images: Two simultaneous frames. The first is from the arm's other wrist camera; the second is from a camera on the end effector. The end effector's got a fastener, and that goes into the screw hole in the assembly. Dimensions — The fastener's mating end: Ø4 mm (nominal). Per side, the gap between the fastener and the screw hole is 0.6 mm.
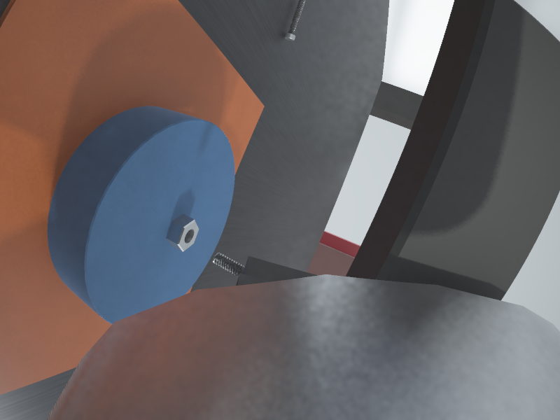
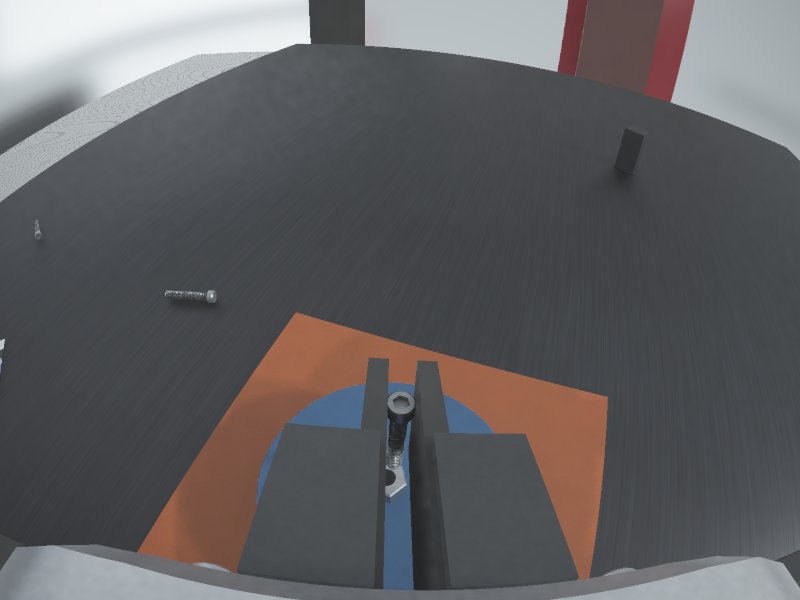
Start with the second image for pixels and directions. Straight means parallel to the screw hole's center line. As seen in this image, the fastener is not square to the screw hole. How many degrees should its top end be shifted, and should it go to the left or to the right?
2 degrees, to the left
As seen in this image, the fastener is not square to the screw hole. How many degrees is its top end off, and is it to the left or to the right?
2 degrees, to the right
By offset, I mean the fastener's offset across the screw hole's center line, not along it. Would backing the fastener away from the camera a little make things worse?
No
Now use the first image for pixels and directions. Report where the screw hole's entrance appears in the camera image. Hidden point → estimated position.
(189, 236)
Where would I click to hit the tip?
(216, 257)
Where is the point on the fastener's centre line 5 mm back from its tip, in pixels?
(229, 264)
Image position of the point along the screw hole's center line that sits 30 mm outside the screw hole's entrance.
(269, 276)
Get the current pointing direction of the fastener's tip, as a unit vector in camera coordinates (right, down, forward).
[-0.88, -0.41, 0.24]
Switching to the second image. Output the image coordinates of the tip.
(393, 463)
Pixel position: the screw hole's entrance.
(386, 477)
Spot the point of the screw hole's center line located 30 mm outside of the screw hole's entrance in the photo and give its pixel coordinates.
(386, 422)
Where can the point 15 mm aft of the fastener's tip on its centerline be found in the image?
(397, 434)
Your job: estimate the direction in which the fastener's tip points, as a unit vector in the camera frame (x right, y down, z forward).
[-0.07, 0.72, 0.69]
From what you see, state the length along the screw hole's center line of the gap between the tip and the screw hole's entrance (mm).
12
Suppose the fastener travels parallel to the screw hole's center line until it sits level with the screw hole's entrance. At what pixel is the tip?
(393, 481)
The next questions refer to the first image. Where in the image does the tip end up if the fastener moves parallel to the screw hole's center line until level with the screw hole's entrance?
(186, 242)
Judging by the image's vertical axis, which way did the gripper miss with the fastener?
Down
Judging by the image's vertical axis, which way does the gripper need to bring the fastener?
Up
